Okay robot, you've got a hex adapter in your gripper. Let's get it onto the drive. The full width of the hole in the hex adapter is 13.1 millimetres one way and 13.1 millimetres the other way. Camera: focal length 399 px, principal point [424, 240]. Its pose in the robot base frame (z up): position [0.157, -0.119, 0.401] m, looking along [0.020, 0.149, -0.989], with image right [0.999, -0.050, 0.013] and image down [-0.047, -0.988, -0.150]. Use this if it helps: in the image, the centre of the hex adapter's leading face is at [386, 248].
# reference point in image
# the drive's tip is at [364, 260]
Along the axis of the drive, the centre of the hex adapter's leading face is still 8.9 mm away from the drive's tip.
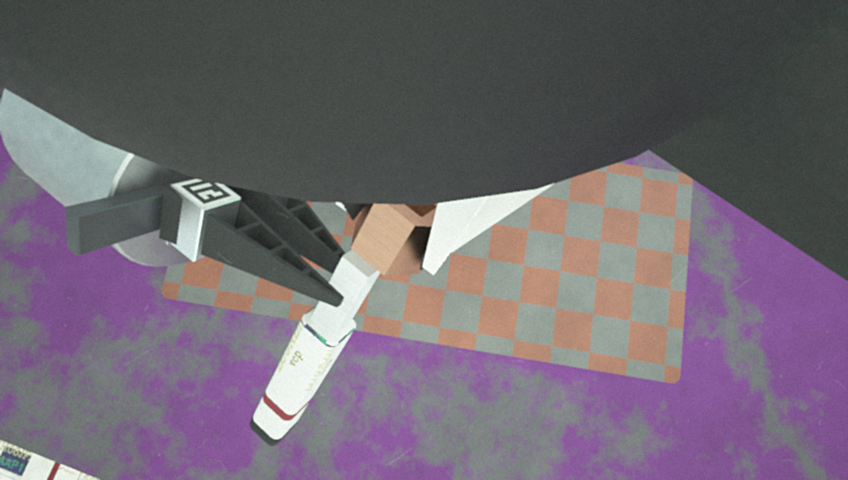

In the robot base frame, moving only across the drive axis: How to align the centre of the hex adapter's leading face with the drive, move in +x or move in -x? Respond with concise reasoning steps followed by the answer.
Move right ≈ -4.9 mm, along [0.84, -0.52, -0.15]
Move away from the camera ≈ -0.9 mm, along [0.23, 0.60, -0.77]
x: -4.9 × 0.84 + -0.9 × 0.23 = -4.3 mm
Answer: -x
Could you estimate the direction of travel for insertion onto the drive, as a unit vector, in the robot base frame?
[-0.49, -0.61, -0.62]
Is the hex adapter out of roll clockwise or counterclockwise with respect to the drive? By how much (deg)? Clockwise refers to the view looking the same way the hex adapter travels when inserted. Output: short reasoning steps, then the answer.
Across its leading end, its midline runs from [357, 225] to [416, 272]
Matched to the drive, that would run from [357, 225] to [416, 272]
So it's rolled about 0°
Answer: 0°
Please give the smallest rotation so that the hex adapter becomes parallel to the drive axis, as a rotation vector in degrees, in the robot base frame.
[0, 0, 0]
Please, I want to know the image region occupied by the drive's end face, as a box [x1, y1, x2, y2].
[341, 244, 385, 277]
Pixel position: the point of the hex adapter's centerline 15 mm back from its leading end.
[404, 218]
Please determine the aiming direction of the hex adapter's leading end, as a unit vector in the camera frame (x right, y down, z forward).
[-0.47, 0.72, 0.52]
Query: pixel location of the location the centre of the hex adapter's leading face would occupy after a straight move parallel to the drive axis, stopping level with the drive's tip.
[376, 265]
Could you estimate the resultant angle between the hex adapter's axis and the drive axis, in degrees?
0°
